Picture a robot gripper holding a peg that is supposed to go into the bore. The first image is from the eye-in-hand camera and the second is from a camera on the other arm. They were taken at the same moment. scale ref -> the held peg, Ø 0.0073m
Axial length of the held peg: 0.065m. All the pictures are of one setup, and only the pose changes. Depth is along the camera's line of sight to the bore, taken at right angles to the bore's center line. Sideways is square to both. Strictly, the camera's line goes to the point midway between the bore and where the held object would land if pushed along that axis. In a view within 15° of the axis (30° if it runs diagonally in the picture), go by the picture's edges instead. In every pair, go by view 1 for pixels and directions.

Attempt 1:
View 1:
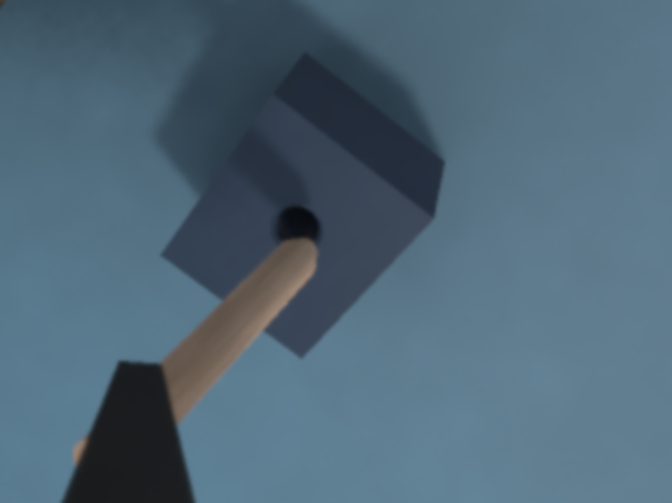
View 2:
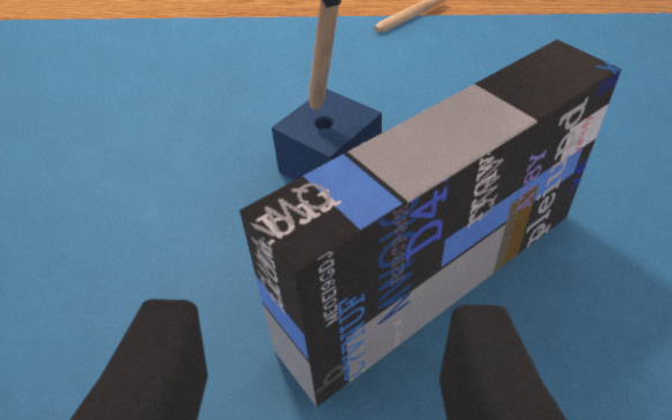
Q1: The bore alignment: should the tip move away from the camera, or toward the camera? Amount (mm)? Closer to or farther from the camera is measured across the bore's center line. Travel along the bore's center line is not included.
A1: Away, 1.5 mm
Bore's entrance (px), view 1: (296,229)
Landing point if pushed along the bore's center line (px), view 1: (314,228)

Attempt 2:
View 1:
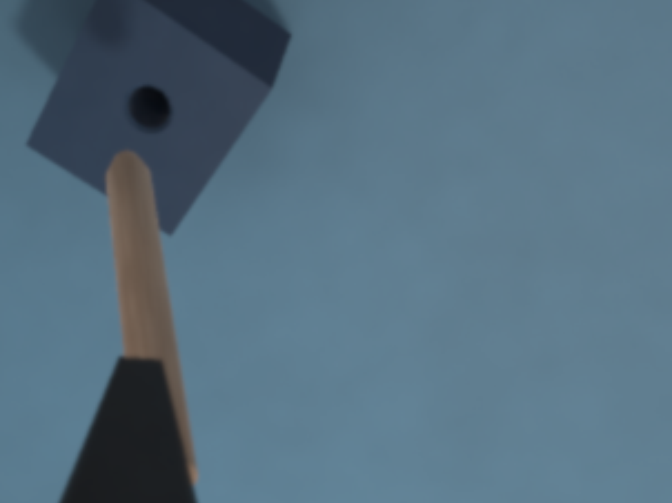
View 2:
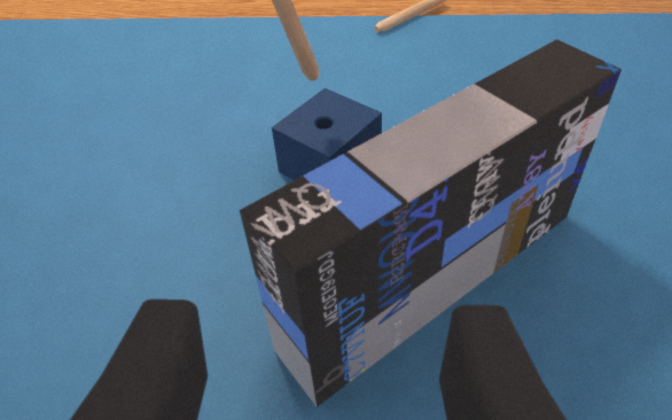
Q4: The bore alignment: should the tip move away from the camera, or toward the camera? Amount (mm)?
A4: Away, 2.4 mm
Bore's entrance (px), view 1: (148,108)
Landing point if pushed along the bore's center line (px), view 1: (160,102)

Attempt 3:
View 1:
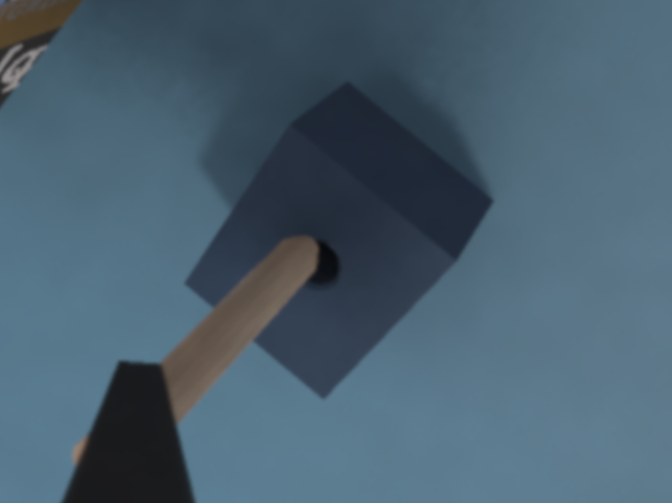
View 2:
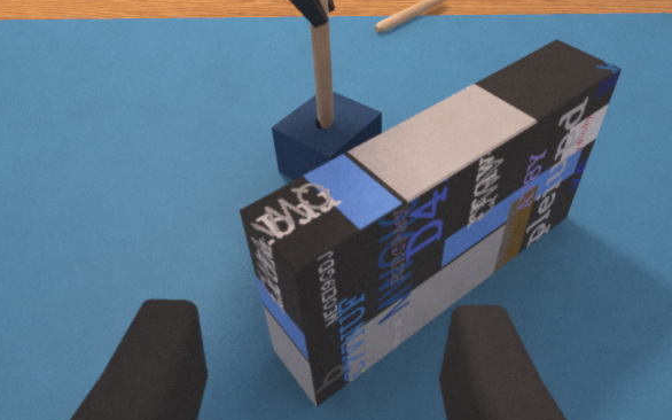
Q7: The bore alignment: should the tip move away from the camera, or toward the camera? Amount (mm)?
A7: Away, 1.4 mm
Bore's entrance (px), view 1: (315,264)
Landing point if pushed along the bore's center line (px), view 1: (307,246)

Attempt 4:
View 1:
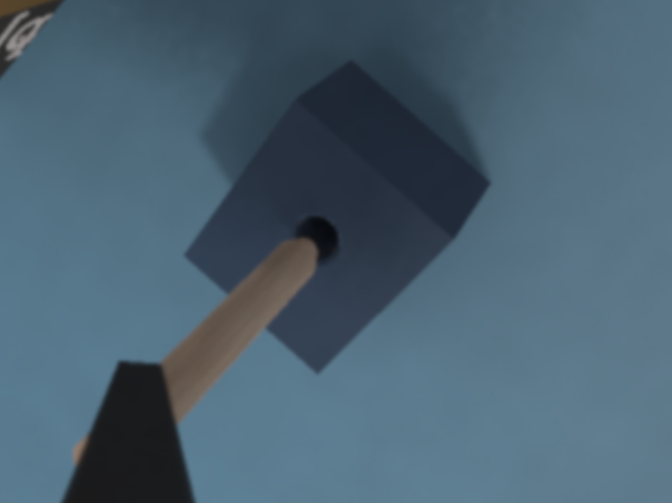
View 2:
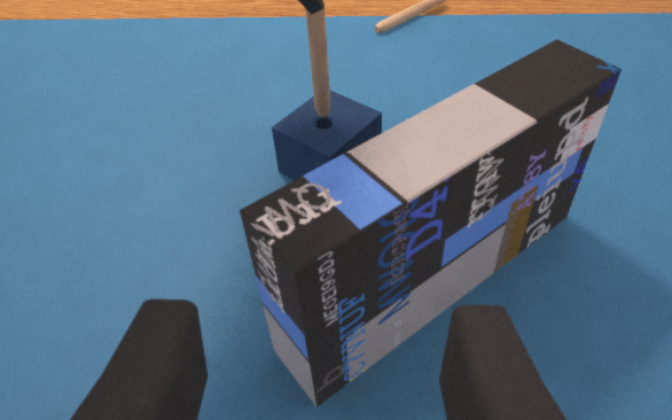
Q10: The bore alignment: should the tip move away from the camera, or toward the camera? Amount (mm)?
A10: 0.0 mm
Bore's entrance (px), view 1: (315,239)
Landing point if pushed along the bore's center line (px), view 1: (315,239)
